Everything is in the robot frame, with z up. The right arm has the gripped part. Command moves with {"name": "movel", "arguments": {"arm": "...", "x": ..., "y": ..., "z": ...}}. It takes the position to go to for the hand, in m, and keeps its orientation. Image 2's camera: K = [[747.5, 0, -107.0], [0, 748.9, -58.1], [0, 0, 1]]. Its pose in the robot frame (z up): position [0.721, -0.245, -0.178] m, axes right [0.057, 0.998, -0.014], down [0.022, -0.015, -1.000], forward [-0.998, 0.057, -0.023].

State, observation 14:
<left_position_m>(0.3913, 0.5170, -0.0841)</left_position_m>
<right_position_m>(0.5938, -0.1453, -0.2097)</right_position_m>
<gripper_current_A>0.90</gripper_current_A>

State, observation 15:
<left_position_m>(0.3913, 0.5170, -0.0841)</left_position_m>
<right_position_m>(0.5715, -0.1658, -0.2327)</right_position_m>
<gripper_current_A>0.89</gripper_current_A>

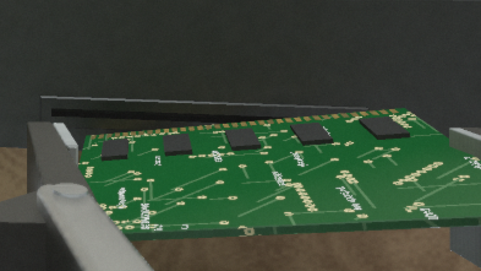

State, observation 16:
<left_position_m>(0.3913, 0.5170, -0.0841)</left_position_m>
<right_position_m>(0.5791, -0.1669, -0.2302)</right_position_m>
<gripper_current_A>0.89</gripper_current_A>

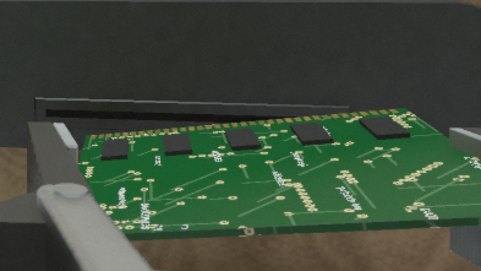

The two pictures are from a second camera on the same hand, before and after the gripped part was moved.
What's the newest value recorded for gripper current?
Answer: 0.89 A
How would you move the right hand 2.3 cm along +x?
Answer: {"name": "movel", "arguments": {"arm": "right", "x": 0.6021, "y": -0.1669, "z": -0.2302}}
